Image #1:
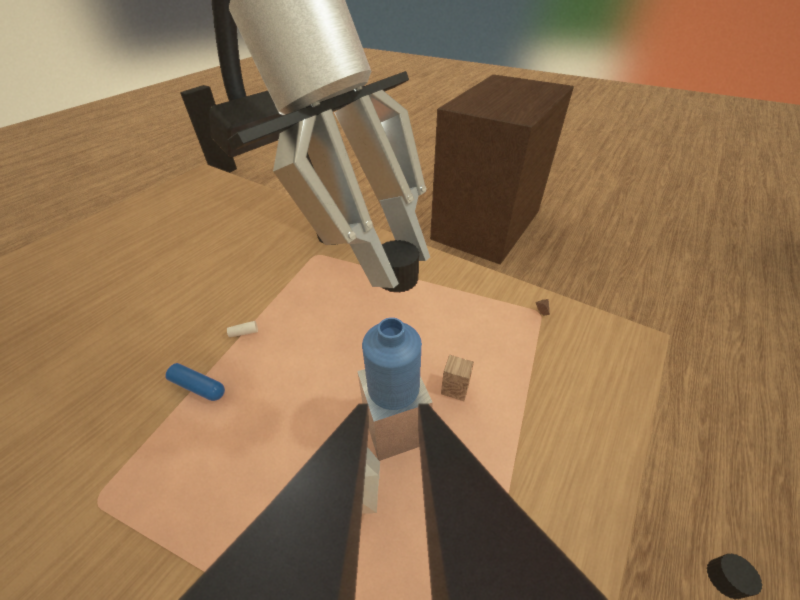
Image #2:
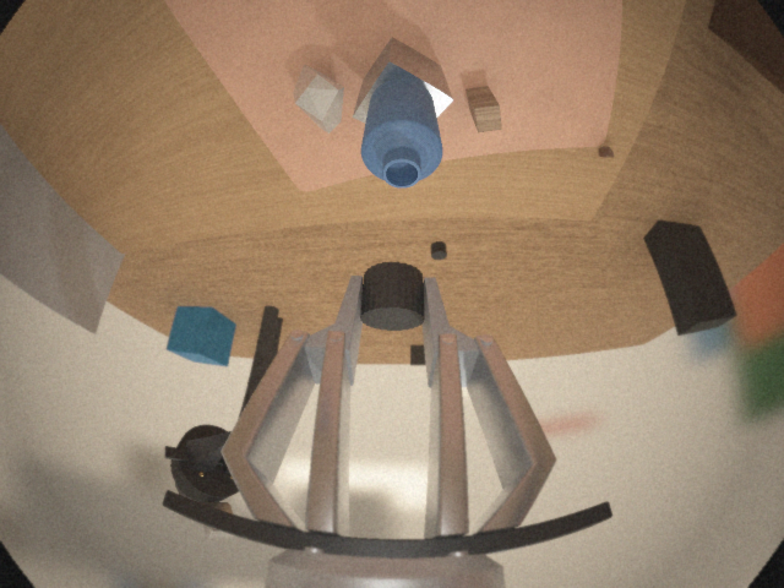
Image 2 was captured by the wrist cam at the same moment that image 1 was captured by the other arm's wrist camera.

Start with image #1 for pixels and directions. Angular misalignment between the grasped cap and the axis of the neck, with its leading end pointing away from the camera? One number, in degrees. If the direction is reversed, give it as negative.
0
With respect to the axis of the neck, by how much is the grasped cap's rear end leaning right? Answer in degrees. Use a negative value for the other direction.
0
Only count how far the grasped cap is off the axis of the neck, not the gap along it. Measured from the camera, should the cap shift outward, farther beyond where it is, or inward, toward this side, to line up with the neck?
Outward
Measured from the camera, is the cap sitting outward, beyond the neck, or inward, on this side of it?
Inward
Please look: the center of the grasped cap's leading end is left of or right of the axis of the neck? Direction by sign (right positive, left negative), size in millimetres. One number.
6
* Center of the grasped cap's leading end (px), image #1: (397, 278)
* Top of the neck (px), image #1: (391, 327)
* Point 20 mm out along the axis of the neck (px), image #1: (390, 311)
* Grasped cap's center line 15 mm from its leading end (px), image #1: (397, 262)
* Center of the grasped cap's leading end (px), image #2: (393, 277)
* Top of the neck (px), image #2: (401, 174)
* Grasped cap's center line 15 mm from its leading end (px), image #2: (392, 304)
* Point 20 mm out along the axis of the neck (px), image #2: (401, 196)
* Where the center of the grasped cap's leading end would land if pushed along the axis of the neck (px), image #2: (395, 188)
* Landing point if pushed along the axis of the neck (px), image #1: (398, 336)
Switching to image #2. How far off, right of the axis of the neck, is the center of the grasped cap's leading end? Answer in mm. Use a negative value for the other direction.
-4
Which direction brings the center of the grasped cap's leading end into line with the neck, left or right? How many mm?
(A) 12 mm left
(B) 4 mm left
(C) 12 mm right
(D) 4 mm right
D
